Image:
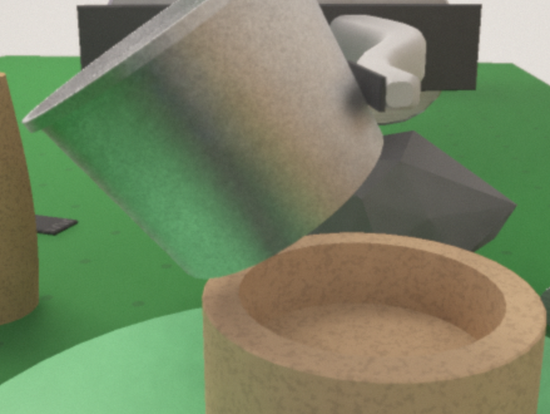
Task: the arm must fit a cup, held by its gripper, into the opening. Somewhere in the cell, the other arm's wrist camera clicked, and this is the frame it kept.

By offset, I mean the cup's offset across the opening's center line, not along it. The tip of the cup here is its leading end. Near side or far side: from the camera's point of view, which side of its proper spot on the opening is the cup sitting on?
Near side

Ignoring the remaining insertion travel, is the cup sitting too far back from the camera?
No.

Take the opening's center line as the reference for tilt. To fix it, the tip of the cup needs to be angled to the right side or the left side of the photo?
It needs to be angled to the left side.

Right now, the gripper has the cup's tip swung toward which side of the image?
Right

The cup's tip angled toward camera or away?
away

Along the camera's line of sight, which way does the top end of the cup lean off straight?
Toward the camera

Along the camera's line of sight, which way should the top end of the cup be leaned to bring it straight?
Away from the camera

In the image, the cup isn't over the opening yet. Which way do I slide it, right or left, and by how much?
Right, 16.9 mm

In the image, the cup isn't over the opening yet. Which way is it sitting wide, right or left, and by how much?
Left, 16.9 mm
